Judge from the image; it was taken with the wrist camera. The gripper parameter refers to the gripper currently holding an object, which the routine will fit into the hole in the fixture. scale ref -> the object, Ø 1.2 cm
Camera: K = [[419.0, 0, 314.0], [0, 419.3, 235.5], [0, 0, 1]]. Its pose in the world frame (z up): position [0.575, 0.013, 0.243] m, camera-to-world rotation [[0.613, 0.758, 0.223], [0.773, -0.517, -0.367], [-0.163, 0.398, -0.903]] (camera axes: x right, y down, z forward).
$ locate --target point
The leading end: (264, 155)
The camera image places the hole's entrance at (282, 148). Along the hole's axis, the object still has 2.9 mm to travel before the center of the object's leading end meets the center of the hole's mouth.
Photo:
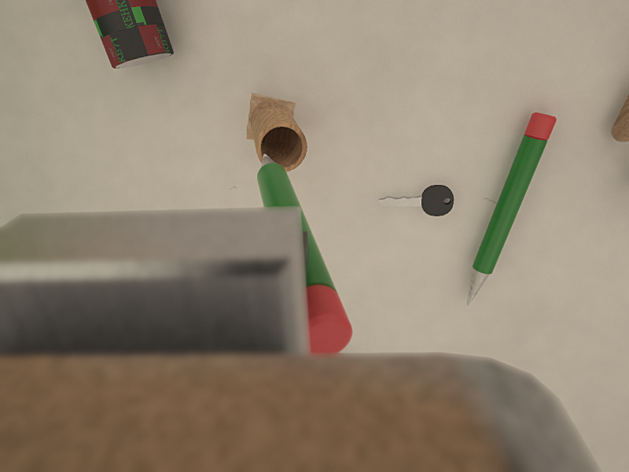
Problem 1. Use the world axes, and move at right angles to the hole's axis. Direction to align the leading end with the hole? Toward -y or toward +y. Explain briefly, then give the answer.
Move to the right ≈ 8.3 mm, along [0.34, 0.89, -0.31]
Move further from the camera ≈ 0.2 mm, along [0.90, -0.40, -0.16]
y: 8.3 × 0.89 + 0.2 × -0.4 = 7.3 mm
Answer: +y
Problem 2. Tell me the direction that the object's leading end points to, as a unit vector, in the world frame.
[-0.30, -0.22, -0.93]
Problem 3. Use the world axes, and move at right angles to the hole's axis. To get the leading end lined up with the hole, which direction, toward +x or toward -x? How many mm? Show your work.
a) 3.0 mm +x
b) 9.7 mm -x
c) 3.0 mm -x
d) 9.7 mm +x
Move to the right ≈ 8.3 mm, along [0.34, 0.89, -0.31]
Move further from the camera ≈ 0.2 mm, along [0.90, -0.40, -0.16]
x: 8.3 × 0.34 + 0.2 × 0.9 = 3.0 mm
Answer: a
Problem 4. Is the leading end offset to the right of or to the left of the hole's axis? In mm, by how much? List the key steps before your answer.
Leading end at (264, 155), hole at (282, 148)
Gap along the axis ≈ 2.9 mm
Pushed straight in, it lands at (264, 153)
Its miss has a component of 18.4 px to the left
Scale that way ≈ 2.2 px/mm
Offset = 18.4 / 2.2 = 8.4 mm
Answer: 8.4 mm left
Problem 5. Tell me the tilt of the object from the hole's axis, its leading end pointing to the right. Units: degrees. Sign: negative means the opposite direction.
-1
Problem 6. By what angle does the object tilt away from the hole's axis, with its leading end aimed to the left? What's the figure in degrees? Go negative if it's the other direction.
1
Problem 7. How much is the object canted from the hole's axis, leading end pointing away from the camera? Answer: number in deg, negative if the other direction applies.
-2
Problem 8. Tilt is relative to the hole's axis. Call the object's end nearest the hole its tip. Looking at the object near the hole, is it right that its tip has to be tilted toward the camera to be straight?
No
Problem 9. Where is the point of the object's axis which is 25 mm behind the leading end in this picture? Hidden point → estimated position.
(271, 175)
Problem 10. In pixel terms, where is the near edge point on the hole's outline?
(275, 128)
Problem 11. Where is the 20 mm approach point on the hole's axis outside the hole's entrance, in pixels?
(287, 161)
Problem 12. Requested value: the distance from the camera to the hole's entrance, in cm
19.5 cm
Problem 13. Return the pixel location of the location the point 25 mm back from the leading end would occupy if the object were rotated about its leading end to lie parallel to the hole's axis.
(269, 173)
